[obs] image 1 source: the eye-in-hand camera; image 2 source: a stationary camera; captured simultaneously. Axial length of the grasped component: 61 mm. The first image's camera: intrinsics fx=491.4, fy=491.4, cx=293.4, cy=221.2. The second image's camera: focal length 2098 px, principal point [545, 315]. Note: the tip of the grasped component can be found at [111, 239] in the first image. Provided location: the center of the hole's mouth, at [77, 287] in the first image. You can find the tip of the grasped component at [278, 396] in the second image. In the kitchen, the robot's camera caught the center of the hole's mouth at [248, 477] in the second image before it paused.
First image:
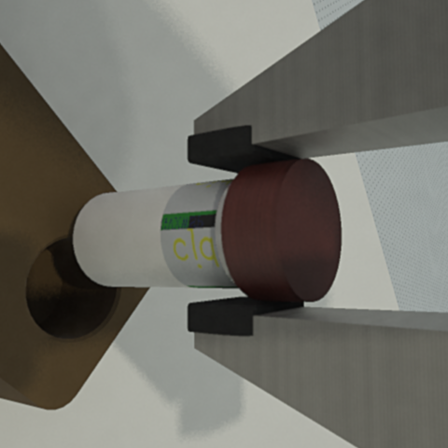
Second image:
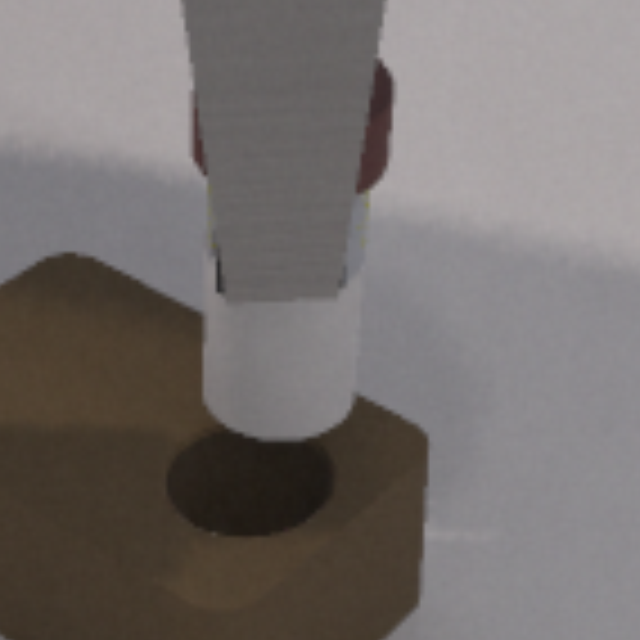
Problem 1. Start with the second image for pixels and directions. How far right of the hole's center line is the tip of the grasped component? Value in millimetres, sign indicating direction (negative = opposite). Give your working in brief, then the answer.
Tip at [278, 396], hole at [248, 477]
Gap along the axis ≈ 6.4 mm
Pushed straight in, it lands at [278, 425]
Its miss has a component of 30.1 px right
Scale that way ≈ 6.05 px/mm
Offset = 30.1 / 6.05 = 5.0 mm
Final answer: 5.0

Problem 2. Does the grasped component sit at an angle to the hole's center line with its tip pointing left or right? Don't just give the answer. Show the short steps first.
Tip at [278, 396]
10 mm back along its center line: [281, 349]
If it were straight, that would be at [278, 349]
The difference has a component of 2.2 px right
At about 6.12 px/mm, that's 2.2 / 6.12 = 0.4 mm
Its tail end leans asin(0.4 / 10) = 2° that way, so its tip points left
Final answer: left

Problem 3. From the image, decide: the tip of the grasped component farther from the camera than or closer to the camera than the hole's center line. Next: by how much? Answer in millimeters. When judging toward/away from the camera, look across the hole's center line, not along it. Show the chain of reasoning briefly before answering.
The second image: tip at [278, 396], hole at [248, 477]
The first image: tip at [111, 239], hole at [77, 287]
Let g be the gap along the axis, d the offset away from the second image's camera, and s the offset to the right in the second image
s ≈ 5.0 mm
In the second image it looks 13.4 mm out along the axis: 0.75 g + 0.67 d - 0.01 s = 13.4
In the first image it looks -13.1 mm across the axis (down is positive): -1.0 d - 0.04 s = -13.1
Solving: g = 6.4 mm, d = 12.9 mm
Final answer: 12.9 mm farther
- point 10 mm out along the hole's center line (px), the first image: [101, 288]
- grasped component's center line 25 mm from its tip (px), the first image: [181, 236]
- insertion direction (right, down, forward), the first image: [-0.85, 0.05, 0.52]
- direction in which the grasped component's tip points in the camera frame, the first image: [-0.87, 0.05, 0.49]
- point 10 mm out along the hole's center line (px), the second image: [248, 430]
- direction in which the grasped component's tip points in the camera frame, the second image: [-0.11, 0.80, 0.59]
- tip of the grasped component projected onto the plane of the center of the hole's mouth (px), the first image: [96, 240]
